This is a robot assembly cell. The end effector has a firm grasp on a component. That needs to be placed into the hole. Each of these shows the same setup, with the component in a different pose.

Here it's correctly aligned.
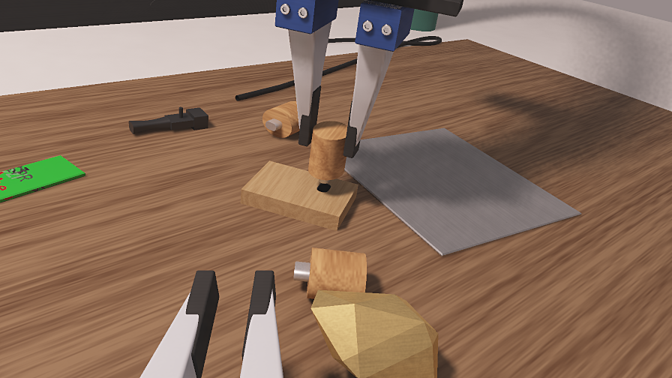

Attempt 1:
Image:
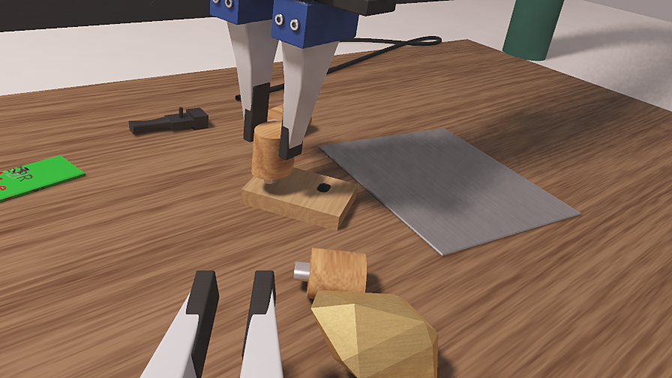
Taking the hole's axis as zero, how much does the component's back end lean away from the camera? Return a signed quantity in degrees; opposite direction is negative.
0

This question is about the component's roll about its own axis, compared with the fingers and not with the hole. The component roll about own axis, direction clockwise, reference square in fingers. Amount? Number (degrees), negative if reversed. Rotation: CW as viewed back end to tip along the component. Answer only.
0

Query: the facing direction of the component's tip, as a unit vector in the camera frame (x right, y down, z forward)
[-0.14, 0.86, 0.49]

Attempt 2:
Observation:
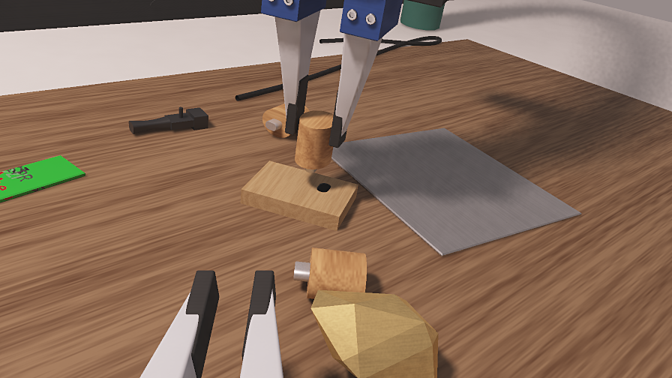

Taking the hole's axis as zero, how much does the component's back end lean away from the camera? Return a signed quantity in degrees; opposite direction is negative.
-1

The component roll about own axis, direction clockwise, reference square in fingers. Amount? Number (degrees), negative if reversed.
0

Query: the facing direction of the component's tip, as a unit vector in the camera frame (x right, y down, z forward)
[-0.15, 0.85, 0.50]

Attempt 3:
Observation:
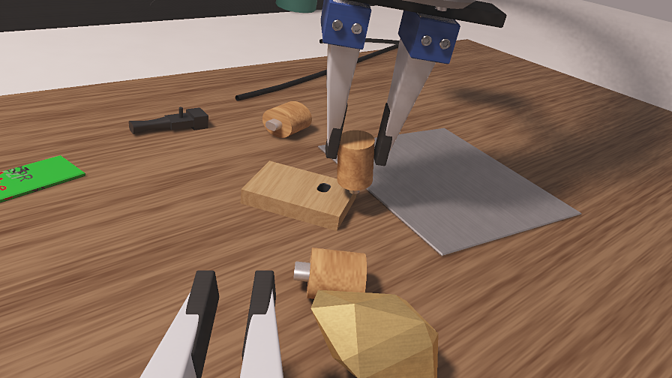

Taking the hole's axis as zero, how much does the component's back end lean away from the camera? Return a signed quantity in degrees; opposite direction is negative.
1

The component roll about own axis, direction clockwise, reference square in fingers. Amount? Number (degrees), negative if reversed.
7

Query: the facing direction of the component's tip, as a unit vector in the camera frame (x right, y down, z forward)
[-0.01, 0.88, 0.47]

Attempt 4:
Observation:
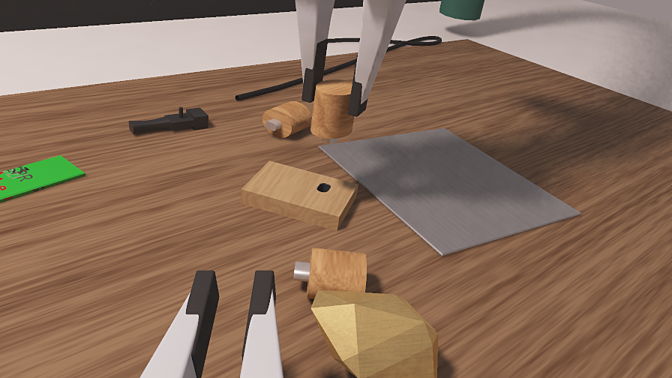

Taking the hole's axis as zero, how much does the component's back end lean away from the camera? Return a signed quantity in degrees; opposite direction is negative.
-1

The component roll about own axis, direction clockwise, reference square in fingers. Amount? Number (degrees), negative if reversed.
16

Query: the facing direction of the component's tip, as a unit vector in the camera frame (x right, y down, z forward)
[-0.14, 0.85, 0.50]

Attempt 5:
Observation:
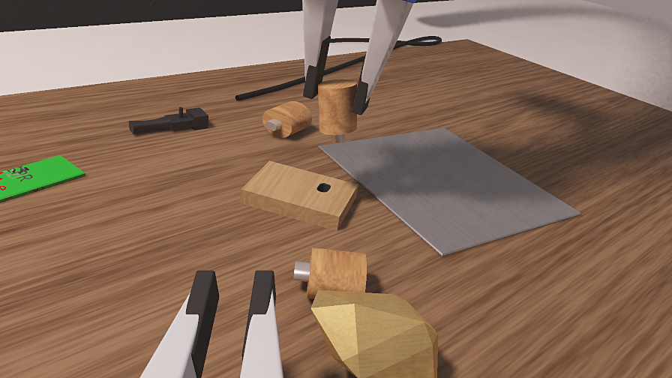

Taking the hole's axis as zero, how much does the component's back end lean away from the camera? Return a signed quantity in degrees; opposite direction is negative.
8

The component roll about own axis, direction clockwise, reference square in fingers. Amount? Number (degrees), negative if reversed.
1

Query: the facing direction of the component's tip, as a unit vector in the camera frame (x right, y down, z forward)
[0.02, 0.93, 0.36]
